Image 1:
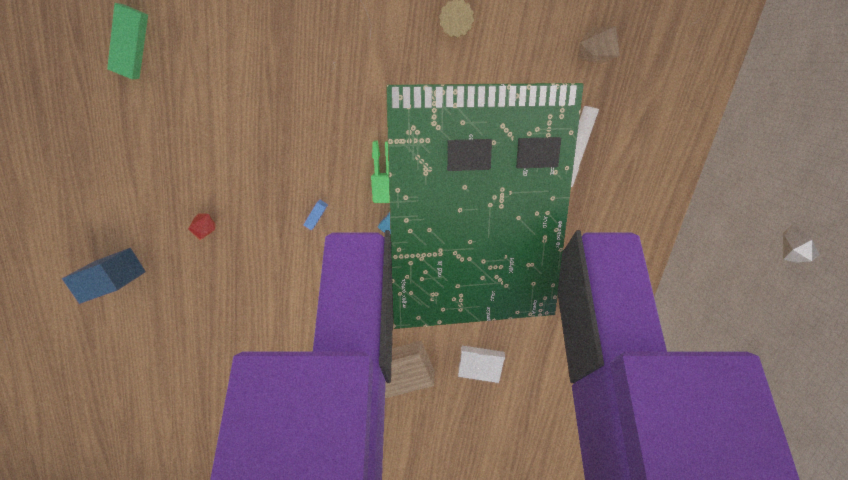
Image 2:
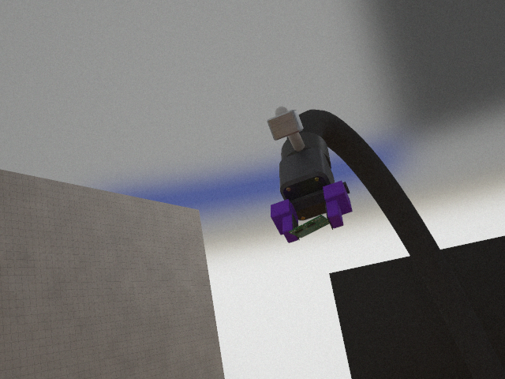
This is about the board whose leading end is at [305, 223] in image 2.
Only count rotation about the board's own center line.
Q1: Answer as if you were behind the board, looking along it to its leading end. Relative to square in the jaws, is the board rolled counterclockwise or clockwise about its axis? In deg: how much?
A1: 9.0° clockwise
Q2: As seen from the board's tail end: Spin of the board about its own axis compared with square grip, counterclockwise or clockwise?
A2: clockwise
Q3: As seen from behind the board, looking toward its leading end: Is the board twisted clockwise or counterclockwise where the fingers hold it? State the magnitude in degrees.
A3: 9.0° clockwise
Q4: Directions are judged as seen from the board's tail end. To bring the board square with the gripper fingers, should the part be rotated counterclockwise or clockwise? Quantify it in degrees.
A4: 9.0° counterclockwise
